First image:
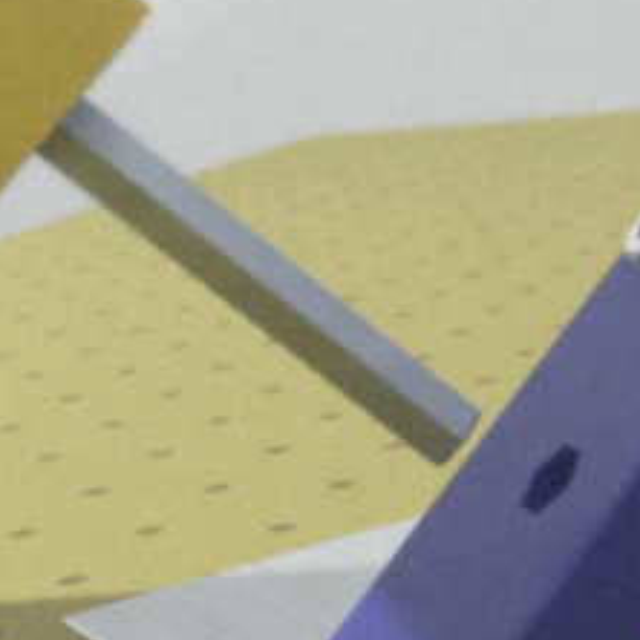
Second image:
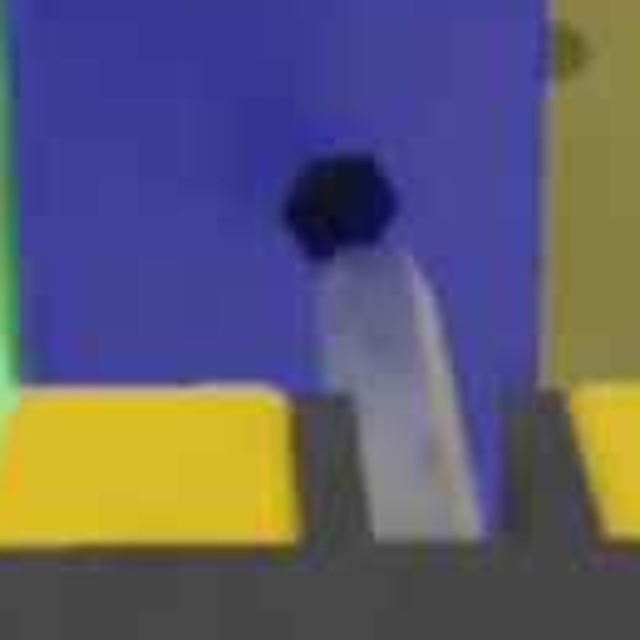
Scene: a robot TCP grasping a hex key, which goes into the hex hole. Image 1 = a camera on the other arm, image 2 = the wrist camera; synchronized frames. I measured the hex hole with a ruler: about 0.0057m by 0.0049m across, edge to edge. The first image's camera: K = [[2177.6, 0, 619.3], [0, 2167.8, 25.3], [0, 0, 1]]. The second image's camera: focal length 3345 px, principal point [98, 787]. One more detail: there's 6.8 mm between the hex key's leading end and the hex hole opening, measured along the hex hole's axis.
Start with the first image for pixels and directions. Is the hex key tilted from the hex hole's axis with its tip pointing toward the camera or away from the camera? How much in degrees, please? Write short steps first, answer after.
If it were straight, the hex key would be seen about 68° from end-on
It's seen about 77° from end-on
Its tail end leans 77 - 68 = 9° away from the camera, so its tip points toward the camera
Answer: 9° toward
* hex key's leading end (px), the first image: [458, 439]
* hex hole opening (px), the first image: [550, 479]
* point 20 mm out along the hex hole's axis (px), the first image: [319, 292]
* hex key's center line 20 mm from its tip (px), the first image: [210, 243]
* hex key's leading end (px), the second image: [372, 293]
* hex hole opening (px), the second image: [340, 209]
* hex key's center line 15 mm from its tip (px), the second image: [393, 419]
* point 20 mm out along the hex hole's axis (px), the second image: [442, 361]
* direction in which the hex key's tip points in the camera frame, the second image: [0.02, -0.46, 0.89]
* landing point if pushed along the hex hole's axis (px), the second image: [341, 244]
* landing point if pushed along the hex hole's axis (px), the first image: [535, 500]
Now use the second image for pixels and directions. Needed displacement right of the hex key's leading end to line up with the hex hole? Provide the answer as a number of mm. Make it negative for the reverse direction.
-0.1
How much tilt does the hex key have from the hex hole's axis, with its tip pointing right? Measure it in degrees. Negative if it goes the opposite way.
9
